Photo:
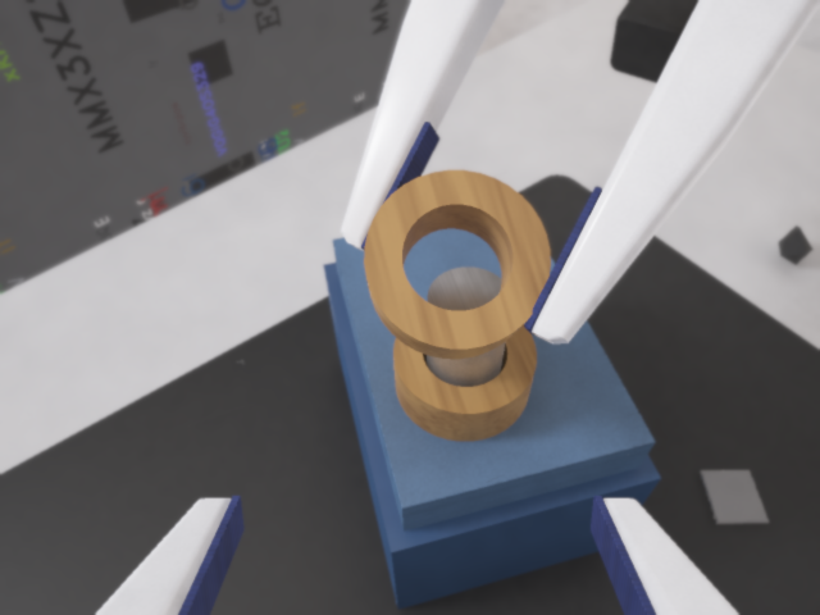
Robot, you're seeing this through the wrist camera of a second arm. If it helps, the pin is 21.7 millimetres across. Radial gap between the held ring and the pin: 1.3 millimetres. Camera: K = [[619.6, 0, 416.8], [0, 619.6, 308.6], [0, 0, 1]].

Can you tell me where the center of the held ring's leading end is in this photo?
[452, 276]

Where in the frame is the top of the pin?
[469, 297]

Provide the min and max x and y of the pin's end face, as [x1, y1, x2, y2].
[427, 267, 512, 331]

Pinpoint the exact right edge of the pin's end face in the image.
[512, 300]

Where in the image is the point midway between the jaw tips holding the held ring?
[445, 290]

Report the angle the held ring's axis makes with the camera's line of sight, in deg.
16 degrees

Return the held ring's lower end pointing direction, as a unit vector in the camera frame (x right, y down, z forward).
[-0.02, 0.21, 0.98]

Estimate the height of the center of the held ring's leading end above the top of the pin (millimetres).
9.3 mm

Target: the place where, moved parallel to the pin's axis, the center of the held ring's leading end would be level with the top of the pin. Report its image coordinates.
[450, 300]

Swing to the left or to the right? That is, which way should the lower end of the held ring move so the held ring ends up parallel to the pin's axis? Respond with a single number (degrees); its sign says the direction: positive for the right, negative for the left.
4

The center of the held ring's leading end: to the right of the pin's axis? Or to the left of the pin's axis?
left

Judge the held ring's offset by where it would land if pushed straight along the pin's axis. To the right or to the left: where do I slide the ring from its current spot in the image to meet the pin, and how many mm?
To the right, 4.8 mm

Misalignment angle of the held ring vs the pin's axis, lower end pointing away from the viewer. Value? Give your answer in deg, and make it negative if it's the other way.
27

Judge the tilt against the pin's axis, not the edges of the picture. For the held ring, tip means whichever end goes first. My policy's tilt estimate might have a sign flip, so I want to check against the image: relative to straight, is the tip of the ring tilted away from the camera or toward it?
The tip is tilted away from the camera.
